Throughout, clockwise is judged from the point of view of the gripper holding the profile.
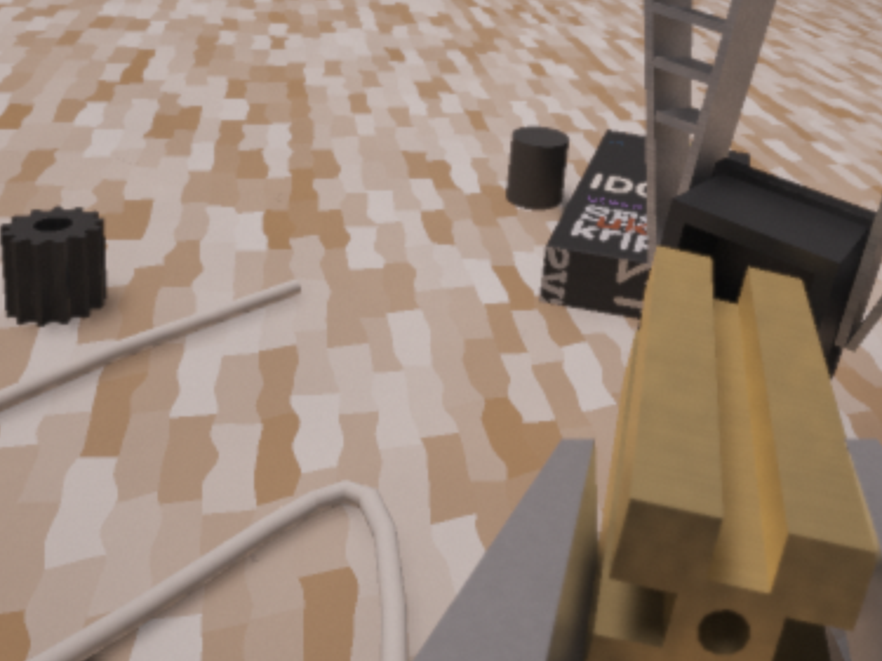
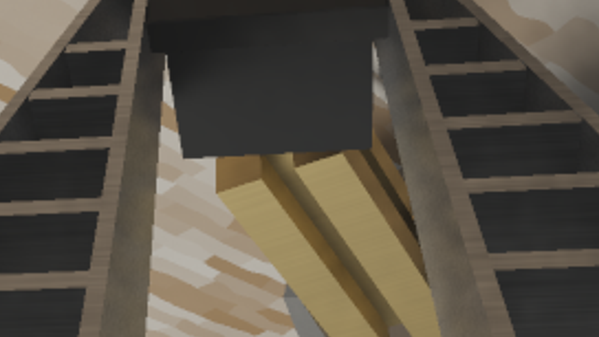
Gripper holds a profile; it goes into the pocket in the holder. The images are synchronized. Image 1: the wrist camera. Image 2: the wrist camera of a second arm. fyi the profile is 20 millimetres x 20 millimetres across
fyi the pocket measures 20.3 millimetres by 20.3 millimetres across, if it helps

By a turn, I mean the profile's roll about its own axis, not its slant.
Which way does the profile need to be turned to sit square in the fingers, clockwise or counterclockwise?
counterclockwise
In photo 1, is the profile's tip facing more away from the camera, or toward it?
away
